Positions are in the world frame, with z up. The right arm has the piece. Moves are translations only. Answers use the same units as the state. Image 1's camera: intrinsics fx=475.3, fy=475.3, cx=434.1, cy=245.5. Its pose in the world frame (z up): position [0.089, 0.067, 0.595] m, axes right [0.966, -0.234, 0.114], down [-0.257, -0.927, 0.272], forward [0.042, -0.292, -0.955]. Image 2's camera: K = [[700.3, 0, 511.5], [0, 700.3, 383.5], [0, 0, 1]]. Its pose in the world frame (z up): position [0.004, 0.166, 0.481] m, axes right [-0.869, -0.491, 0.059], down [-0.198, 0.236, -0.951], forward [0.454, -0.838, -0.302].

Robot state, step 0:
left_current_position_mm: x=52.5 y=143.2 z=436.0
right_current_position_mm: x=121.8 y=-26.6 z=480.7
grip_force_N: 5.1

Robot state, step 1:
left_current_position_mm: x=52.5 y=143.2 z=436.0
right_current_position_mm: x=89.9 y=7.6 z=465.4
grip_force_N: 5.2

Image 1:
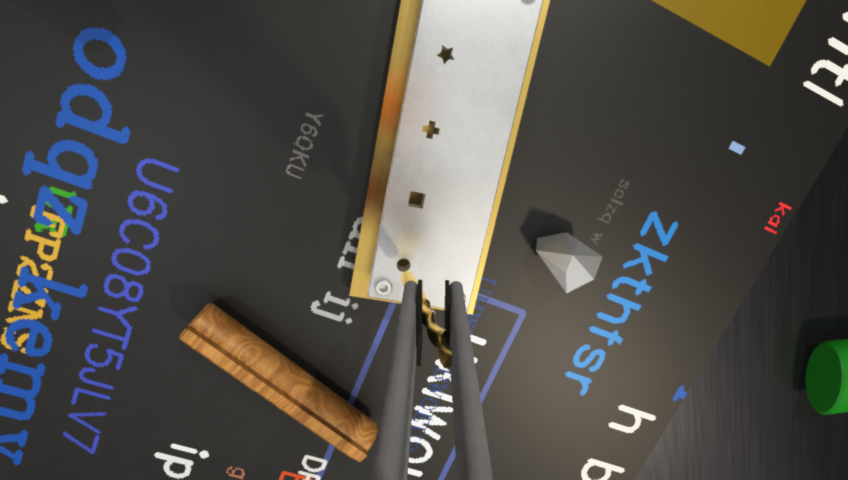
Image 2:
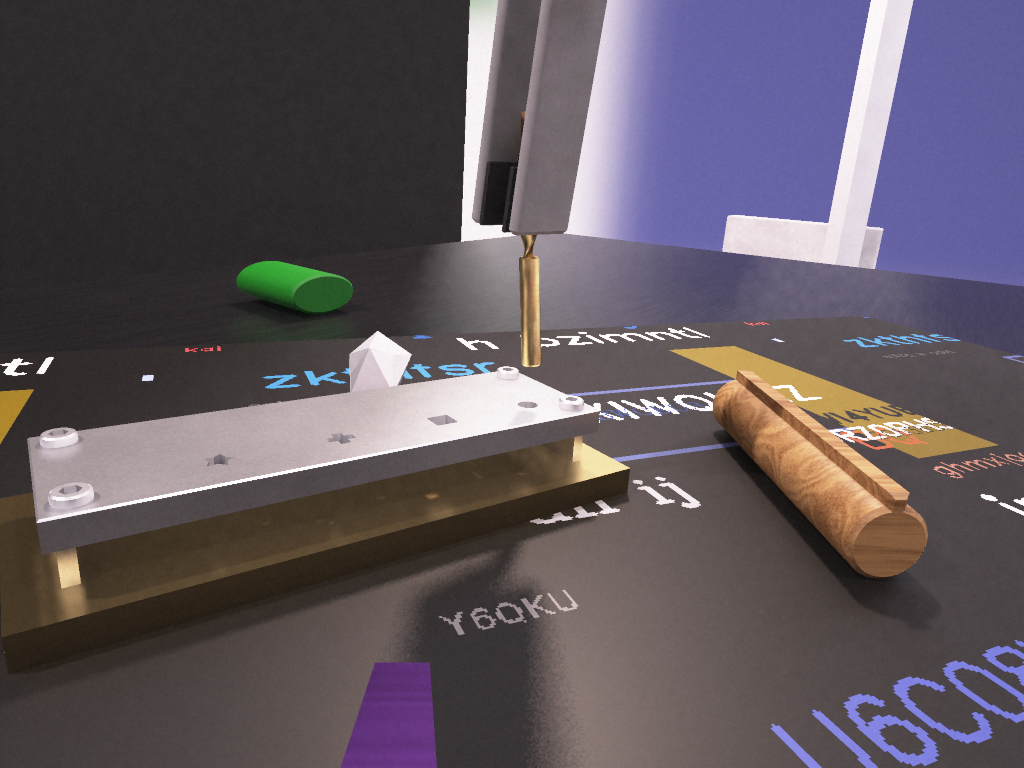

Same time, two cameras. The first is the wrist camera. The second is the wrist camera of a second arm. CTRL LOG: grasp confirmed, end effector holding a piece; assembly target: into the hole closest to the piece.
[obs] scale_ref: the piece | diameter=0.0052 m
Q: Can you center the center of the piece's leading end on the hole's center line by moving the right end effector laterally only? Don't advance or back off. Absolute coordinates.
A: x=89.5 y=8.9 z=465.4
